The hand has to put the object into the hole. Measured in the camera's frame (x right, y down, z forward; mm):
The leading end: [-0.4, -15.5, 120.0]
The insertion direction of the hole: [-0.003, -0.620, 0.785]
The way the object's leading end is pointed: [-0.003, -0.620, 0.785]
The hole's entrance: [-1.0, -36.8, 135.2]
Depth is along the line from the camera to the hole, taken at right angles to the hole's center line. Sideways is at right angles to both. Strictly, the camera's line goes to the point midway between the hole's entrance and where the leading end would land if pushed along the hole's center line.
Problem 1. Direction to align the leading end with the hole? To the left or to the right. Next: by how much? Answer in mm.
left, 1 mm
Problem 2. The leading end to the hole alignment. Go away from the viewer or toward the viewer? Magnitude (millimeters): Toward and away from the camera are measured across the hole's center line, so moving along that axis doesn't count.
toward, 7 mm
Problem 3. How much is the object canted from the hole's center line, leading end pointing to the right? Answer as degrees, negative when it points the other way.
0
